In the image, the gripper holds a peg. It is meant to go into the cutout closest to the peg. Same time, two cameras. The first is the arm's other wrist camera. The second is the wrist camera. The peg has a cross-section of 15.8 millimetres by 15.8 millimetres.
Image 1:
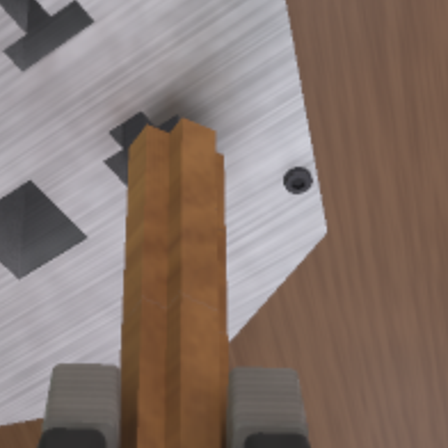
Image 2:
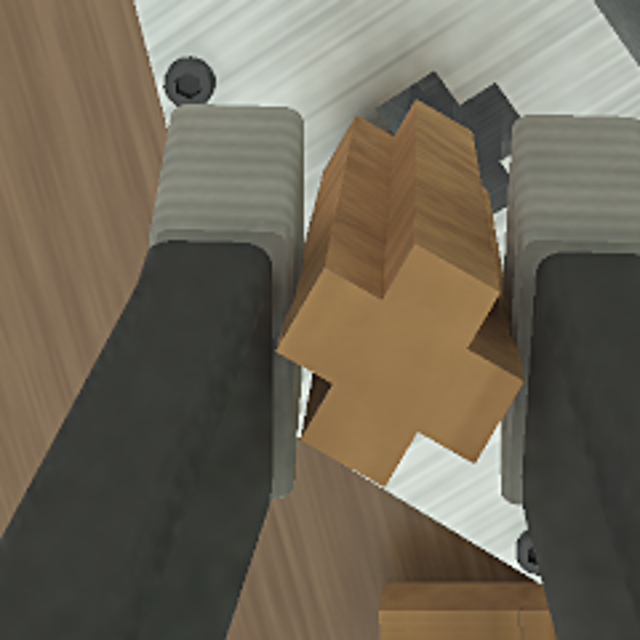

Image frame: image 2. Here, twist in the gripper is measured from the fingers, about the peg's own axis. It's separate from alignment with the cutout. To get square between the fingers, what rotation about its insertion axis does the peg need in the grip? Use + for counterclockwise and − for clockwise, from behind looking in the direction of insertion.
28°
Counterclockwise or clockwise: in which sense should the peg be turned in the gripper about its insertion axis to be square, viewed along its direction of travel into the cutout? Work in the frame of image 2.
Counterclockwise
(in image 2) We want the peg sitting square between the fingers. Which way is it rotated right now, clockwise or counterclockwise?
Right now it's rotated clockwise, by 28°.
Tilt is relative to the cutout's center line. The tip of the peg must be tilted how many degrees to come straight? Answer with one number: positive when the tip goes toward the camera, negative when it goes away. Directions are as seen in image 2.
+13°
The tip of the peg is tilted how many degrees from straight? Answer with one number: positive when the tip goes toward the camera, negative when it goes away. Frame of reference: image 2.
-13°
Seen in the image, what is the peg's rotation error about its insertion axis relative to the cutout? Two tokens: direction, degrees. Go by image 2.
anticlockwise 25
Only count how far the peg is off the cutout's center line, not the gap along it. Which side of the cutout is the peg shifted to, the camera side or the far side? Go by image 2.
The far side, 2.7 mm.
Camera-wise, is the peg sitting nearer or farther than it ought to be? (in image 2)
farther
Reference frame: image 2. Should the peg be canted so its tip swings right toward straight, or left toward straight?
Right
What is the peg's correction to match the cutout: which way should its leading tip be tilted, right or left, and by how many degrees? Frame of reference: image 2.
Right, 2 degrees
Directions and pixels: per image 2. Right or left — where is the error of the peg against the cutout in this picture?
Left
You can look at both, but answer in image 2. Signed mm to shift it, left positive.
-4.1 mm
